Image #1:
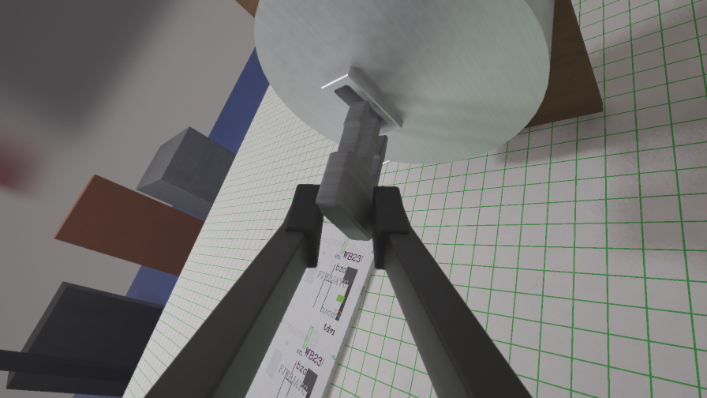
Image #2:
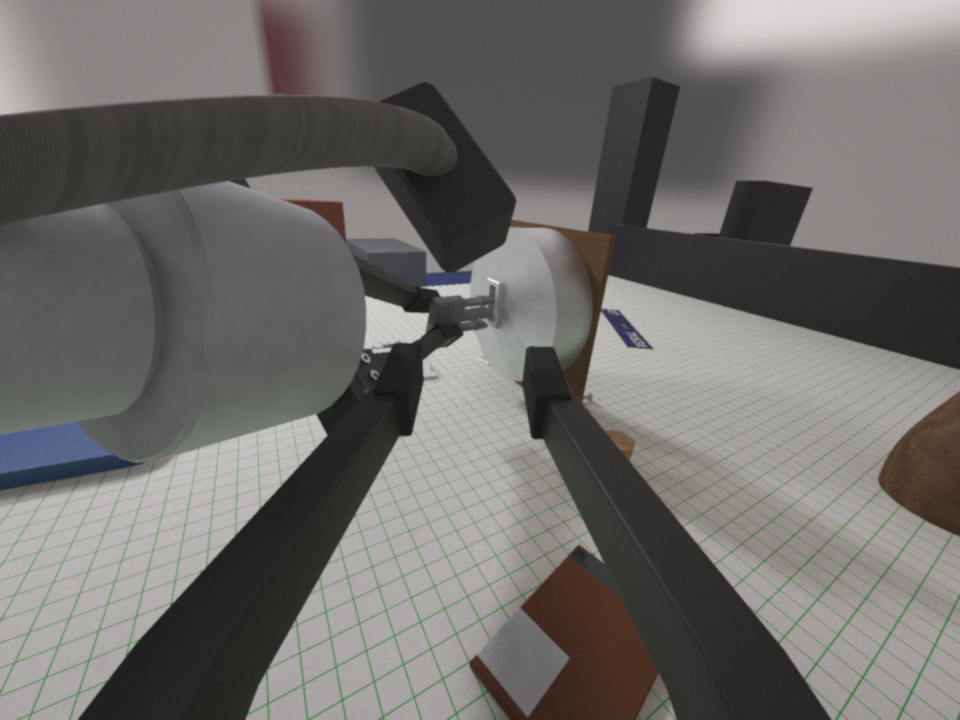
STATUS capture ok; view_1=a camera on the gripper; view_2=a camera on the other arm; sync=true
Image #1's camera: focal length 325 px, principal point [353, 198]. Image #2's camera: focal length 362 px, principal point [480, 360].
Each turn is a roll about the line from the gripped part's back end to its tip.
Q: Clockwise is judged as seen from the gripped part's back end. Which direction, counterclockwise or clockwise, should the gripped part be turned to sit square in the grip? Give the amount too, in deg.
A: 26 deg clockwise
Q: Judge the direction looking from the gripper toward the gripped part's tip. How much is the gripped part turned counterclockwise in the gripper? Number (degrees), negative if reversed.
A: 26
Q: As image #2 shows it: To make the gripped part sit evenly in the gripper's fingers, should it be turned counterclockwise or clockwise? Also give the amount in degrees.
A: 26 deg clockwise
